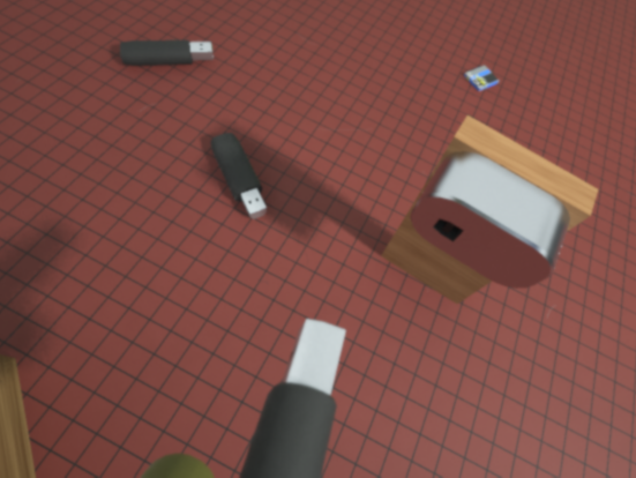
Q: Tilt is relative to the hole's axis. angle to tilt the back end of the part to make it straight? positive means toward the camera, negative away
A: -11°
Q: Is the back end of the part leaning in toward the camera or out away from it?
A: toward
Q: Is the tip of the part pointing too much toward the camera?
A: No
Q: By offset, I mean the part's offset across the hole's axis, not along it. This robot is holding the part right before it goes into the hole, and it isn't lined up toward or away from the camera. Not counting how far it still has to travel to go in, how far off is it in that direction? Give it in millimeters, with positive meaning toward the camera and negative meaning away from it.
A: +25.6 mm
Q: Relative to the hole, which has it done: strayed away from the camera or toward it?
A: toward
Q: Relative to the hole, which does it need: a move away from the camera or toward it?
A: away
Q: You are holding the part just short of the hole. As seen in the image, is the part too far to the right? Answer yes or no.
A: No
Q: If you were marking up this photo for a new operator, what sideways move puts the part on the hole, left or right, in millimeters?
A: Right, 13.5 mm
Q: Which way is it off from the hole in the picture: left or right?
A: Left
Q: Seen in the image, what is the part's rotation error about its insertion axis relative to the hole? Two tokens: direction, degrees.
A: clockwise 7
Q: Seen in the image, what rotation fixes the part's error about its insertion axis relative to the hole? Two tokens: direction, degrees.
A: anticlockwise 7
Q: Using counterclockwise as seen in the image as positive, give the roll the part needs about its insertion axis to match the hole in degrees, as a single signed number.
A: 7
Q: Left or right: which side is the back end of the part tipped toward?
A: Right
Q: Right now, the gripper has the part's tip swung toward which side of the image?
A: Left
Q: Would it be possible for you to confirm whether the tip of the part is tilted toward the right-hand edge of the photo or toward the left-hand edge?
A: It is tilted toward the left-hand edge.
